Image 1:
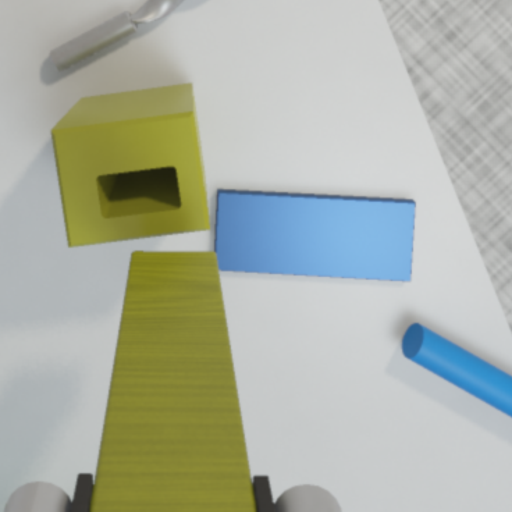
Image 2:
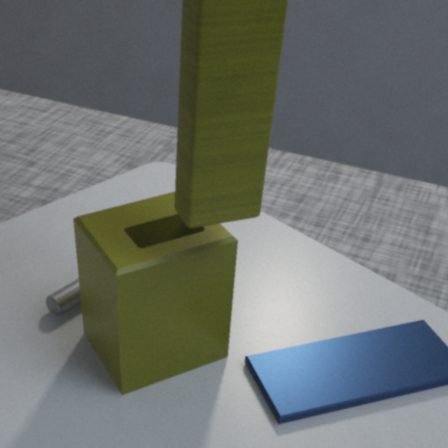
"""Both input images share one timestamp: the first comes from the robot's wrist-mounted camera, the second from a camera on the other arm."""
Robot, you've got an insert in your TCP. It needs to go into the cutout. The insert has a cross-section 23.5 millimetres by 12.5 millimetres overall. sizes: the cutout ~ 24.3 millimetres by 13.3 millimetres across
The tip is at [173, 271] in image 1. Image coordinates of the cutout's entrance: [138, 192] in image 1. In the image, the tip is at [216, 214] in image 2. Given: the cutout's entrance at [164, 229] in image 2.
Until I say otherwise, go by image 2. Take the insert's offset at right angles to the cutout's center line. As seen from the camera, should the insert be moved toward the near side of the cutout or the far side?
far
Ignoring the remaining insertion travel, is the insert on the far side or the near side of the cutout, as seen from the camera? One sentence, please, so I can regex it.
It is on the near side.
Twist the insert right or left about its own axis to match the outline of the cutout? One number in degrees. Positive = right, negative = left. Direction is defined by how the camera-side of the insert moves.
8
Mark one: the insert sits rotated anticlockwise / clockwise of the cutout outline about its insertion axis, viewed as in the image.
clockwise
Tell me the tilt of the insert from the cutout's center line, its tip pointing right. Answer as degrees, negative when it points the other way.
-1
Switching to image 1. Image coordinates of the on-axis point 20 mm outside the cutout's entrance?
[132, 218]
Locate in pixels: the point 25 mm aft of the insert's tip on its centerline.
[173, 321]
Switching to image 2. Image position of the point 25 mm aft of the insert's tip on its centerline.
[223, 137]
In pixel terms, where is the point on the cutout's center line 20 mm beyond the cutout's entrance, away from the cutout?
[164, 175]
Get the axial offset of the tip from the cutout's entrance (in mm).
14
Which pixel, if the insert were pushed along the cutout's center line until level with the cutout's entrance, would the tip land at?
[214, 252]
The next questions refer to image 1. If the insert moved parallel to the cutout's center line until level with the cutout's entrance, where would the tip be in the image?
[174, 249]
